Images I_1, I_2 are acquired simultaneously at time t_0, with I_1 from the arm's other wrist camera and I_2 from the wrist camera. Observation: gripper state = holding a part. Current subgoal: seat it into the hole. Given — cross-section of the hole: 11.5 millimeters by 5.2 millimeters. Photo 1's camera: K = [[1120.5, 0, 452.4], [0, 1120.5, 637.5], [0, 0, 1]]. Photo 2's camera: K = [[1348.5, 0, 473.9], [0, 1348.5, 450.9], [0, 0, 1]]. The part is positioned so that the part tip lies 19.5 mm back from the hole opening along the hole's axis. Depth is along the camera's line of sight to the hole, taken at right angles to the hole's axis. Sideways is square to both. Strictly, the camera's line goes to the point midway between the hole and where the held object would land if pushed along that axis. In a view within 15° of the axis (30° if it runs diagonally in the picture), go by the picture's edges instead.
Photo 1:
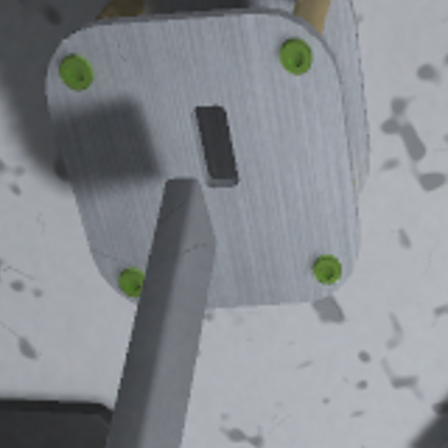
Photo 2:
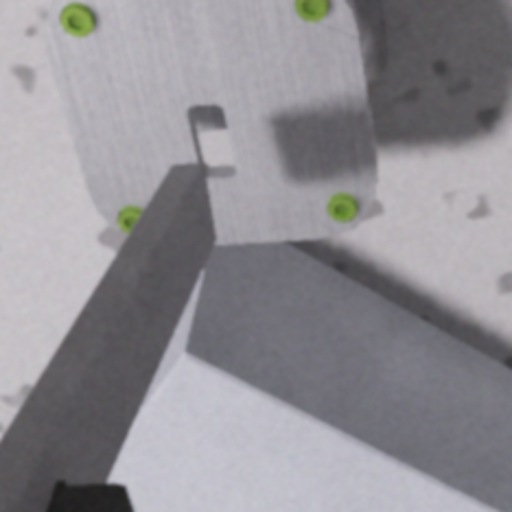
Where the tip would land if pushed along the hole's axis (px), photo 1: (213, 161)
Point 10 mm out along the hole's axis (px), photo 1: (204, 173)
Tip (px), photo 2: (193, 204)
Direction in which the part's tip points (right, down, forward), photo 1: [0.00, -0.83, 0.55]
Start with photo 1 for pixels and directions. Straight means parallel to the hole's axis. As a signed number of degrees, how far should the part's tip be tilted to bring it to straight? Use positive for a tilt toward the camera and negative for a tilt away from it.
-12°
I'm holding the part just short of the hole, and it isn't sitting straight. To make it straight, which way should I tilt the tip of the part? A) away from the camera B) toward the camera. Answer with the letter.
A
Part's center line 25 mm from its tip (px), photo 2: (155, 275)
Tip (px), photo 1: (192, 214)
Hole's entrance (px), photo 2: (211, 142)
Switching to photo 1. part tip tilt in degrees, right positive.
-7
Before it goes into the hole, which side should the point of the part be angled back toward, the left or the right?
It should be angled back toward the right.
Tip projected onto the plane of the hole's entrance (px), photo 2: (213, 129)
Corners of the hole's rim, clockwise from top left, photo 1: (188, 107), (224, 104), (240, 186), (205, 188)
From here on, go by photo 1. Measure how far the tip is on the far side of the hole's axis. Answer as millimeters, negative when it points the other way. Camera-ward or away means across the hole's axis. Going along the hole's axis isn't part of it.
+2.0
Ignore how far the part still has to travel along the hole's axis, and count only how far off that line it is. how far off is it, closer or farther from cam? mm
farther, 2.0 mm
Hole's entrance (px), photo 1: (215, 147)
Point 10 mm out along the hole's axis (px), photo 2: (201, 179)
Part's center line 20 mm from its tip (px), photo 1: (171, 314)
